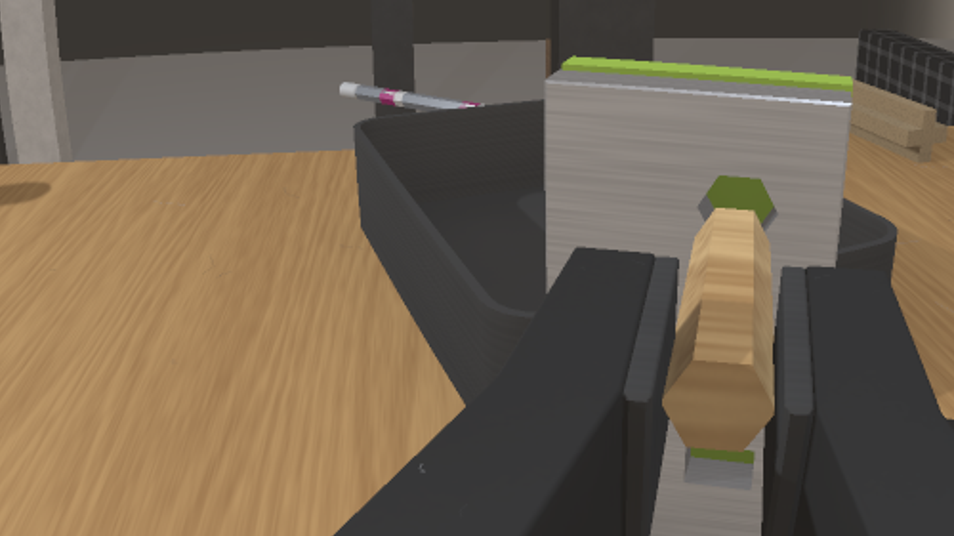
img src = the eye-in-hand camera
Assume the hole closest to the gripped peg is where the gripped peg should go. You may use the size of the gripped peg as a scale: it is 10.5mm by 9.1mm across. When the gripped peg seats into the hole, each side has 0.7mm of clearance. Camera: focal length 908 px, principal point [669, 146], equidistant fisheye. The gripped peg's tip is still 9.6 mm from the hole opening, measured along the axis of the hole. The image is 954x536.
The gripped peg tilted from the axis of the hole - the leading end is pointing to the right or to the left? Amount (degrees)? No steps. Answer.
Left, 3°
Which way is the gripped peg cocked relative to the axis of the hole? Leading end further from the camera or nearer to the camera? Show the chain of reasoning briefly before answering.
If it were straight, the gripped peg would be seen about 23° from end-on
It's seen about 18° from end-on
Its tail end leans 23 - 18 = 5° nearer to the camera, so its leading end points further from the camera
Answer: Further
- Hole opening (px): [737, 210]
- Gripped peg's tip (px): [732, 240]
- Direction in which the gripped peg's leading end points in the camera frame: [0.09, -0.22, 0.97]
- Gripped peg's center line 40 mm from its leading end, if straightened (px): [689, 392]
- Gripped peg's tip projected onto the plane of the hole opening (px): [739, 215]
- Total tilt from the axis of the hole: 6°
